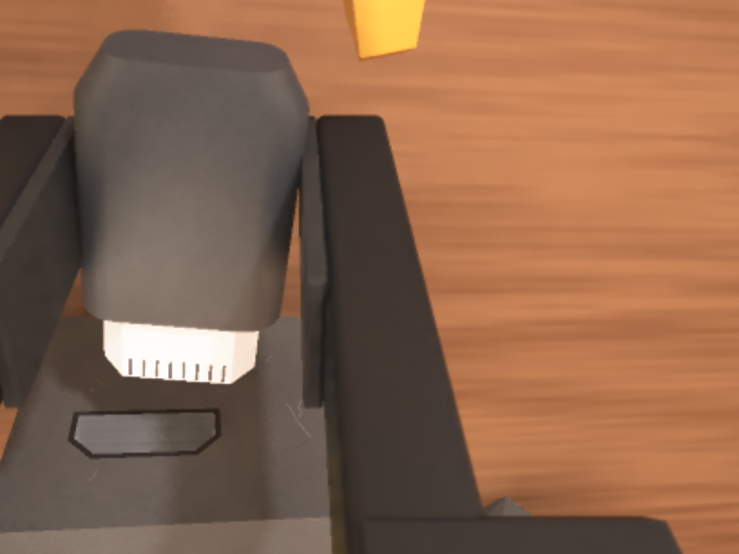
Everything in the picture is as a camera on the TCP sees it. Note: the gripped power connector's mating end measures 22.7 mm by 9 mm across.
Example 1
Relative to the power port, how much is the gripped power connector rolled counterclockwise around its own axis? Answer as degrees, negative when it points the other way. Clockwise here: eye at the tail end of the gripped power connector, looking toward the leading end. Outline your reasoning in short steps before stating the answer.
Across its leading end, its midline runs from (106, 351) to (254, 363)
Matched to the power port, that would run from (104, 358) to (254, 356)
So it's rolled about 7° clockwise
Answer: -7

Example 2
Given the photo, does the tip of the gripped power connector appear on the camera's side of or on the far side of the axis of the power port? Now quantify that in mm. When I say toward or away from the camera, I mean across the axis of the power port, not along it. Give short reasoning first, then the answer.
Leading end at (180, 357), power port at (146, 432)
Gap along the axis ≈ 19.3 mm
Pushed straight in, it lands at (175, 462)
Its miss has a component of 31.3 px towards the camera
Scale that way ≈ 4.24 px/mm
Offset = 31.3 / 4.24 = 7.4 mm
Answer: 7.4 mm to the camera's side

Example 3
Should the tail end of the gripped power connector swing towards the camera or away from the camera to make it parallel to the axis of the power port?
away

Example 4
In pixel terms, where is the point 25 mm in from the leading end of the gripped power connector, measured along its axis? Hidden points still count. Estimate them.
(187, 227)

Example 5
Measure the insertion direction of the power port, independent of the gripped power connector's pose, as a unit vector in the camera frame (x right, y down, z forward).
[-0.08, 0.96, 0.26]

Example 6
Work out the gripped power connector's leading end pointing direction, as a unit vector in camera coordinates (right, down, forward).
[-0.11, 0.87, 0.49]

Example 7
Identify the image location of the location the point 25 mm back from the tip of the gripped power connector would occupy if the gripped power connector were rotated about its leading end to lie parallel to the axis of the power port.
(187, 205)

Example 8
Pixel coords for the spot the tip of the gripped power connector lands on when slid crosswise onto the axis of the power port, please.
(149, 331)

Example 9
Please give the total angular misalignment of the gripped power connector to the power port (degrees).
14
